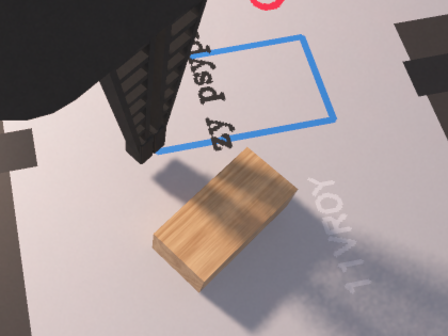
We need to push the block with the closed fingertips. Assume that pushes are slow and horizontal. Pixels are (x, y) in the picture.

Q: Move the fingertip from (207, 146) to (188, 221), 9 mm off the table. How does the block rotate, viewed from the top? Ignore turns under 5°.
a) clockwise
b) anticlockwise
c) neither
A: b
